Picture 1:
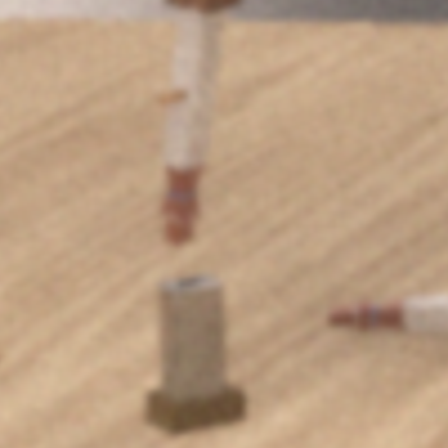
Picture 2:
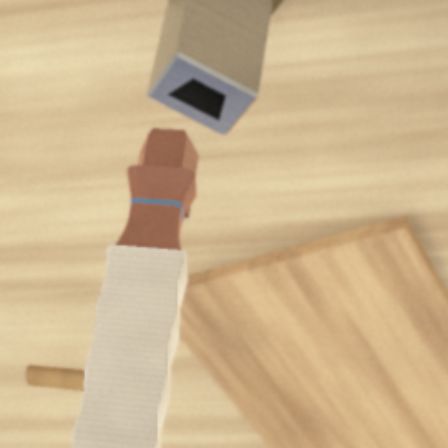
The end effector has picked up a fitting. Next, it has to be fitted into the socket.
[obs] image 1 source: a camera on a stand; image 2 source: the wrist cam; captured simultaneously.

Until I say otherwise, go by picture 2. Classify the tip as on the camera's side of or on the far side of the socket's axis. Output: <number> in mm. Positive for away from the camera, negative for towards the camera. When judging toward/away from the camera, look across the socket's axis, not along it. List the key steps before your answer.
Picture 2: tip at (169, 137), socket at (201, 97)
Picture 1: tip at (176, 242), socket at (190, 281)
Let g be the gap along the axis, d the offset away from picture 2's camera, and s the offset to the right in picture 2
s ≈ -2.6 mm
In picture 2 it looks 4.7 mm out along the axis: 0.66 g + 0.75 d + 0.01 s = 4.7
In picture 1 it looks 7.6 mm out along the axis: 0.97 g - 0.17 d + 0.18 s = 7.6
Solving: g = 8.2 mm, d = -0.9 mm
Answer: -0.9

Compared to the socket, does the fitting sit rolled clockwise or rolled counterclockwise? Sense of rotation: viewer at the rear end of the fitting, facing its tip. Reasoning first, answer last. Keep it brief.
Across its tip, its midline runs from (146, 135) to (193, 138)
Matched to the socket, that would run from (148, 128) to (190, 145)
So it's rolled about 30° counterclockwise
Answer: Counterclockwise

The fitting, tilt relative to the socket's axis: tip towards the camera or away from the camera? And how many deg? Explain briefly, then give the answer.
If it were straight, the fitting would be seen about 43° from end-on
It's seen about 53° from end-on
Its rear end leans 53 - 43 = 10° away from the camera, so its tip points towards the camera
Answer: 10° towards

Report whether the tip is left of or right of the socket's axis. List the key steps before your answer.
Tip at (169, 137), socket at (201, 97)
Gap along the axis ≈ 8.2 mm
Pushed straight in, it lands at (180, 86)
Its miss has a component of 23.1 px left
Scale that way ≈ 8.85 px/mm
Offset = 23.1 / 8.85 = 2.6 mm
Answer: Left

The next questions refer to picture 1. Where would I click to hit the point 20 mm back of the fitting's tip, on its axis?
(187, 142)

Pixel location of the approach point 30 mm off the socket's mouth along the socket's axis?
(185, 128)

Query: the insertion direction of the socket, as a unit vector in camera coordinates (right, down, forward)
[0.03, 1.00, 0.06]

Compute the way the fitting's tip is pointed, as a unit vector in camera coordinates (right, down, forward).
[-0.13, 0.98, 0.13]

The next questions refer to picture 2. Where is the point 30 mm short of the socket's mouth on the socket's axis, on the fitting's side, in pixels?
(162, 299)

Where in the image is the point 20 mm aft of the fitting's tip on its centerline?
(142, 295)

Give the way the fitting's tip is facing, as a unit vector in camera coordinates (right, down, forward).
[0.17, -0.91, 0.39]

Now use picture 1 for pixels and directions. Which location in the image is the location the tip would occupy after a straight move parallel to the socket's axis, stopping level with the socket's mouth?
(177, 283)

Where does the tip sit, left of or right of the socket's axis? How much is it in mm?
2.5 mm left

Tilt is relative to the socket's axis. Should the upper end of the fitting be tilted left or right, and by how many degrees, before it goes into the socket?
Left, 8 degrees

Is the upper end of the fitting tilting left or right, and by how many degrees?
Right, 8 degrees
